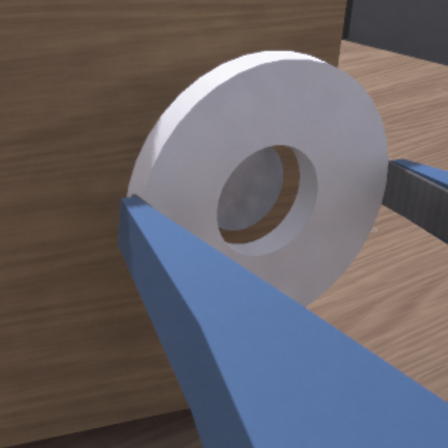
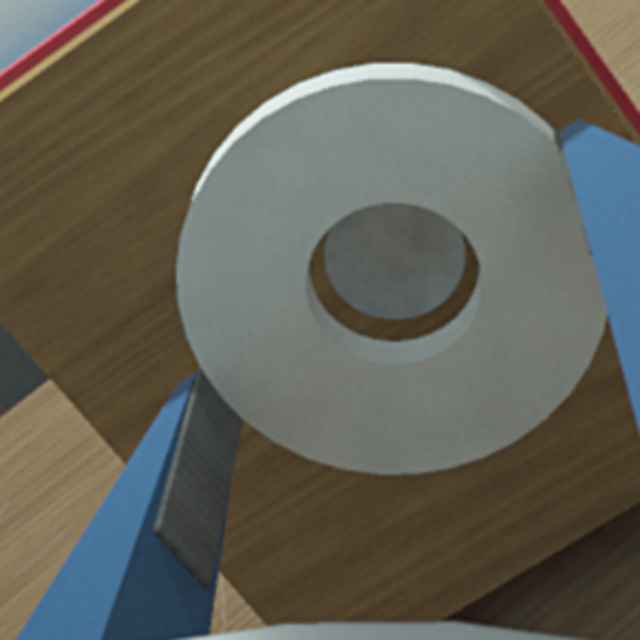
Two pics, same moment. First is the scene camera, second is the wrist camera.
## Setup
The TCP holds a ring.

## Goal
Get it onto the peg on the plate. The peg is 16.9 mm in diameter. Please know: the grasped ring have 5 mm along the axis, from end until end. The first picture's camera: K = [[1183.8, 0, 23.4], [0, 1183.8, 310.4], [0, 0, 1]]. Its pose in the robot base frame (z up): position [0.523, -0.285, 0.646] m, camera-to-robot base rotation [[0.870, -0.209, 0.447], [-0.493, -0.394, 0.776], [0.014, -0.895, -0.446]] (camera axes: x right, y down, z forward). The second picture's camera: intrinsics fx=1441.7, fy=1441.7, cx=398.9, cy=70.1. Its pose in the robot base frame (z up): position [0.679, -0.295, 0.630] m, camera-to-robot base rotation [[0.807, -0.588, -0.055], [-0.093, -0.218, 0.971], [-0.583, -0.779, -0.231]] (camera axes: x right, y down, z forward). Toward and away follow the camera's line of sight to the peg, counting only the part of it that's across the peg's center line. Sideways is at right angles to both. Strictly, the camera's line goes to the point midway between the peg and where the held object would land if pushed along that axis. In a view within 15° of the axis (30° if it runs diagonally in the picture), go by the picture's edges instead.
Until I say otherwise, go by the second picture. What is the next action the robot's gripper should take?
It's lined up and straight, so guide it straight on.
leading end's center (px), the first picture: (250, 190)
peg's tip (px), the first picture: (242, 186)
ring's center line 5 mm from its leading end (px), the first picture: (266, 200)
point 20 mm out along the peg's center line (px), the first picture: (307, 226)
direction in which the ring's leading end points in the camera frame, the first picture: [-0.38, -0.43, 0.82]
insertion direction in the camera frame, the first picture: [-0.38, -0.42, 0.83]
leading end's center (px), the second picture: (394, 264)
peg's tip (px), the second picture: (394, 255)
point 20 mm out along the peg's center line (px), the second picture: (392, 332)
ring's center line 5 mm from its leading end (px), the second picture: (394, 283)
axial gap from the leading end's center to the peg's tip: 3 mm
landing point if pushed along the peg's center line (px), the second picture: (394, 255)
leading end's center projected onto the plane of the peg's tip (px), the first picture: (242, 185)

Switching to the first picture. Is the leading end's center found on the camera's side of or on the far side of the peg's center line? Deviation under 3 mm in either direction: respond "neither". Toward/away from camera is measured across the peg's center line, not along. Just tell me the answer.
neither

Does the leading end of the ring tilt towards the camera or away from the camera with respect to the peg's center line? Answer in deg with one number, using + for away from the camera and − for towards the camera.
-0.4
